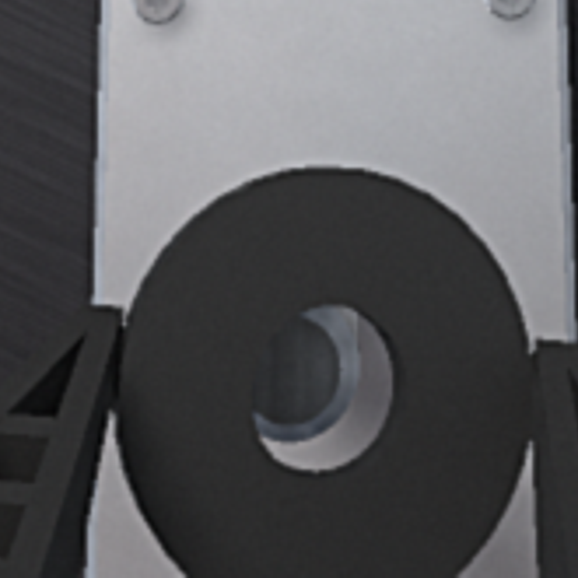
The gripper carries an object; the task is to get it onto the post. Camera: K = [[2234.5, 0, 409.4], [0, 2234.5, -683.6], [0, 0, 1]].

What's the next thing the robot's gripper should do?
Tilt the object's back end 10 degrees to the left and 4 degrees toward the bottom of the picture, pivoting on its leading end. Shift the object 1.9 mm to the left. Then slide it straight on.
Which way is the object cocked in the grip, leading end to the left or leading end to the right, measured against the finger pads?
Left
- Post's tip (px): [290, 370]
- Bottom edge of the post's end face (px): [289, 425]
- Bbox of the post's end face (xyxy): [239, 315, 340, 425]
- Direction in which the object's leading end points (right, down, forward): [-0.21, 0.34, 0.92]
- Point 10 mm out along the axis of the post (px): [286, 397]
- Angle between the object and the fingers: 29 degrees
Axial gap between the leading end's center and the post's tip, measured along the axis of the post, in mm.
Unclear when looking along the axis: roughly 0 to 14 mm. A side view would settle it.
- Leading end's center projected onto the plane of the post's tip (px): [318, 368]
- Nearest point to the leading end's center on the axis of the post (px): [288, 386]
